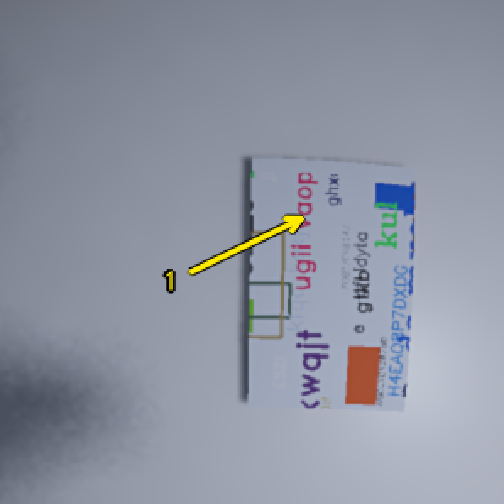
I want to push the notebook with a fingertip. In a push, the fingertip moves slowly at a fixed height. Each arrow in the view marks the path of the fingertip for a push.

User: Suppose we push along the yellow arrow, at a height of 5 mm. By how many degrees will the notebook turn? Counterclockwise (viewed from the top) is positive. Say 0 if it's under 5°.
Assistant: -25
